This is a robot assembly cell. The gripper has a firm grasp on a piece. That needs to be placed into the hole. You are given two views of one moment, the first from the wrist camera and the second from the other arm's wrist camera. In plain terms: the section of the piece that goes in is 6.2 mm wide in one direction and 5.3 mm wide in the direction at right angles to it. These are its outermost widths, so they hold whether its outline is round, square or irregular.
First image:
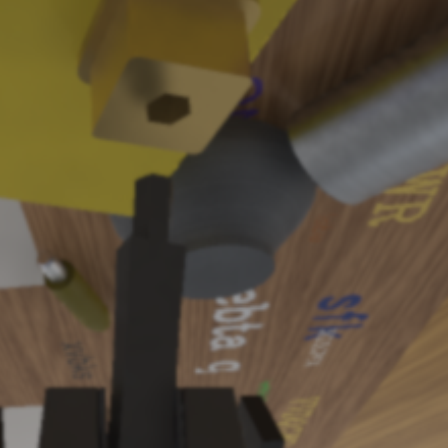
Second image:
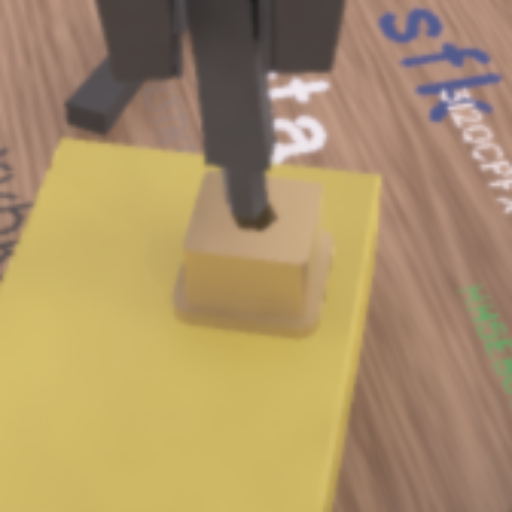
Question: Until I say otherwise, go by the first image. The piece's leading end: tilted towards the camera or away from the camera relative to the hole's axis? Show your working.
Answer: If it were straight, the piece would be seen about 56° from end-on
It's seen about 61° from end-on
Its back end leans 61 - 56 = 5° away from the camera, so its leading end points towards the camera
=> Towards
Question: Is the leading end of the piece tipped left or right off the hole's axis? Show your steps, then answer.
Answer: Leading end at [154, 182]
30 mm back along its center line: [143, 378]
If it were straight, that would be at [164, 373]
The difference has a component of 21.2 px left
At about 7.26 px/mm, that's 21.2 / 7.26 = 2.9 mm
Its back end leans asin(2.9 / 30) = 6° that way, so its leading end points right
=> Right
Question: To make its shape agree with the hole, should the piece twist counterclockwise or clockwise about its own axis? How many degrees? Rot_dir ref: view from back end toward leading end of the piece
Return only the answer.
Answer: Counterclockwise, 1 deg
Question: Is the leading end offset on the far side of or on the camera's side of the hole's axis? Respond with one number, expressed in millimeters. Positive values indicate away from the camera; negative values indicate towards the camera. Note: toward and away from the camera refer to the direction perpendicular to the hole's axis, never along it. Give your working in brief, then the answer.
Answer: The first image: leading end at [154, 182], hole at [168, 109]
The second image: leading end at [247, 203], hole at [254, 215]
Let g be the gap along the axis, d the offset away from the first image's camera, and s the offset to the right in the first image
s ≈ -2.6 mm
In the first image it looks 9.7 mm out along the axis: 0.79 g + 0.62 d + 0.01 s = 9.7
In the second image it looks 1.7 mm out along the axis: 0.72 g - 0.67 d + 0.18 s = 1.7
Solving: g = 8.1 mm, d = 5.4 mm
=> 5.4
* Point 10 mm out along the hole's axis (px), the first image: [171, 170]
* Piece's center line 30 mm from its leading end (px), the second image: [228, 45]
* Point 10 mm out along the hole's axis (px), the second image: [254, 164]
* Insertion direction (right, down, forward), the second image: [0.05, 0.78, 0.62]
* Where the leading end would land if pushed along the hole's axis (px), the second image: [247, 244]
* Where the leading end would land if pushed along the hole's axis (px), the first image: [151, 136]
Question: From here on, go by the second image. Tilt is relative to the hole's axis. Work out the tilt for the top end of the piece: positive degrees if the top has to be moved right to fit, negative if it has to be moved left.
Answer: +4°
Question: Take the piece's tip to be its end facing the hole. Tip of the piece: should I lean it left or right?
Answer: Left.
